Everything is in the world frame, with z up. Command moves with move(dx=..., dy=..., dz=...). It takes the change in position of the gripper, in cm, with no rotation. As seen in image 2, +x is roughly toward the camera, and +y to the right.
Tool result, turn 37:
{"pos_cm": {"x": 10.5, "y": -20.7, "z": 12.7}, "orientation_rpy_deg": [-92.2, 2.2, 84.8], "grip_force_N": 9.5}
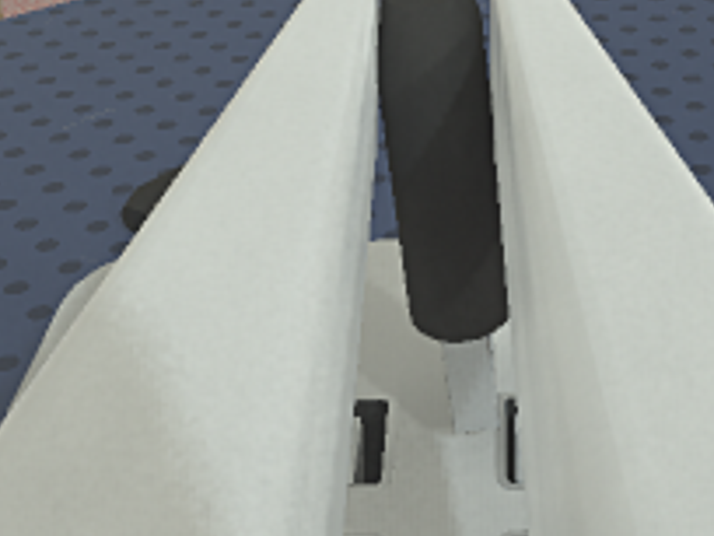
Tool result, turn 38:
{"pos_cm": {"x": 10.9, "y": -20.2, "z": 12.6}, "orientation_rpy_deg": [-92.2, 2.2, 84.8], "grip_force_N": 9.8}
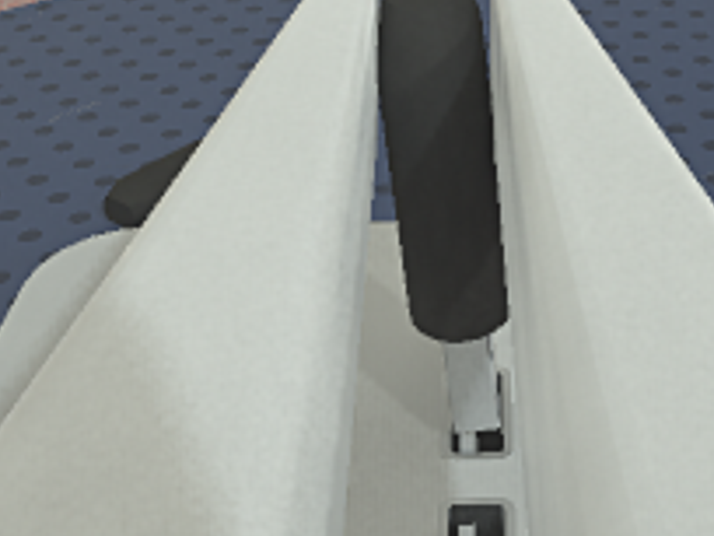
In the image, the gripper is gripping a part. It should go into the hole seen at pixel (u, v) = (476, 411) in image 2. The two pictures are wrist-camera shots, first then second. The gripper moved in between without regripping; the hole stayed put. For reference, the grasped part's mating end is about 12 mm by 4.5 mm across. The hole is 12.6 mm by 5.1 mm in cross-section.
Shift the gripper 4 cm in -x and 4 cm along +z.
move(dx=-4.0, dy=0.0, dz=4.0)

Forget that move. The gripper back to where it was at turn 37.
move(dx=-0.4, dy=-0.5, dz=0.1)
